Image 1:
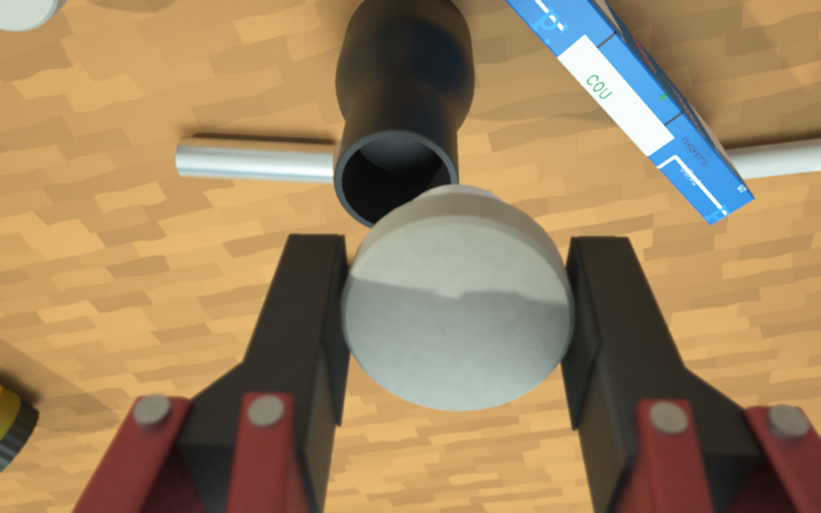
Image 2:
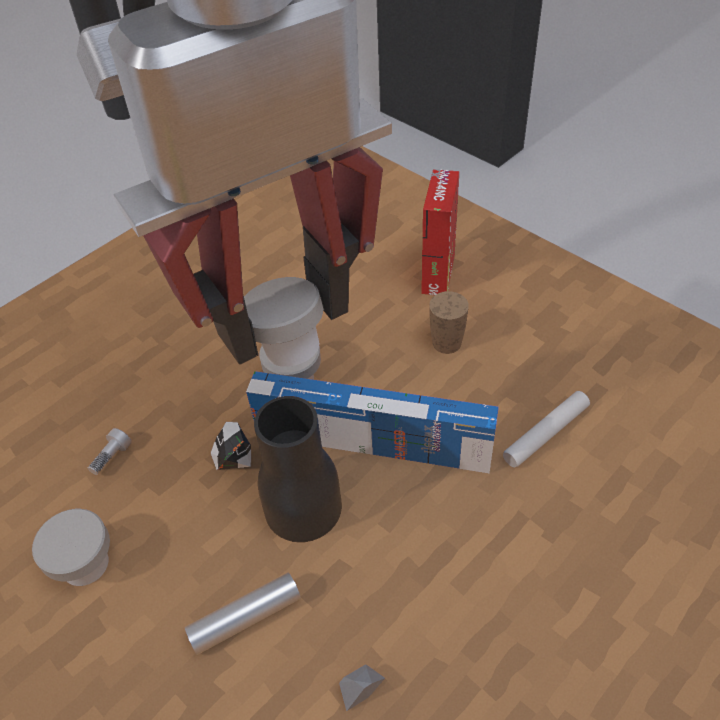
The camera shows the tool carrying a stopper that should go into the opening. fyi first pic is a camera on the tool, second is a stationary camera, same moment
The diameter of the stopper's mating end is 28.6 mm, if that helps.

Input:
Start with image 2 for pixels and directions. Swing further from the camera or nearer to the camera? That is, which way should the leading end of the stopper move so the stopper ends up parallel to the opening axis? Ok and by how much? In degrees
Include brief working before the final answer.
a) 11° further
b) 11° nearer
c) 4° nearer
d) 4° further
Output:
If it were straight, the stopper would be seen about 42° from end-on
It's seen about 53° from end-on
Its rear end leans 53 - 42 = 11° further from the camera, so its leading end points nearer to the camera
Final answer: a
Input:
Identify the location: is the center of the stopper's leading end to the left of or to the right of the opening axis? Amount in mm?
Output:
right, 10.2 mm
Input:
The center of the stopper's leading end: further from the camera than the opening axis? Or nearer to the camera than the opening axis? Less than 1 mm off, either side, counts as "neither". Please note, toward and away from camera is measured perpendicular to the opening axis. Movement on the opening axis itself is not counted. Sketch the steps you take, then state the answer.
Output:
Image 2: leading end at (292, 348), opening at (285, 420)
Image 1: leading end at (457, 243), opening at (396, 185)
Let g be the gap along the axis, d the offset away from image 2's camera, and s the offset to the right in image 2
s ≈ 10.2 mm
In image 2 it looks 34.4 mm out along the axis: 0.6 g + 0.8 d - 0.02 s = 34.4
In image 1 it looks 11.0 mm out along the axis: 0.56 g - 0.8 d + 0.22 s = 11.0
Solving: g = 37.4 mm, d = 15.2 mm
Final answer: further
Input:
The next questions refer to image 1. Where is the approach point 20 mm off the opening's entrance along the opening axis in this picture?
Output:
(392, 232)
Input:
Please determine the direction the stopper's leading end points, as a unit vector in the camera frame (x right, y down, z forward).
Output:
[0.07, -0.47, 0.88]
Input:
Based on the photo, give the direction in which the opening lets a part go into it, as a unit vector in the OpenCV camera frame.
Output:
[0.03, -0.65, 0.76]
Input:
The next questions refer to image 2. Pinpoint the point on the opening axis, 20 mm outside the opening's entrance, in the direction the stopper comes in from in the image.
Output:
(281, 397)
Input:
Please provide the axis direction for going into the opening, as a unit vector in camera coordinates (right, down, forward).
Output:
[0.05, 0.65, 0.76]
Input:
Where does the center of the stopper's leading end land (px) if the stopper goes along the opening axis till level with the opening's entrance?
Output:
(300, 394)
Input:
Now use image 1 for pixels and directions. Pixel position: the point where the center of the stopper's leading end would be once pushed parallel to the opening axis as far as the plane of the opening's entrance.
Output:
(454, 151)
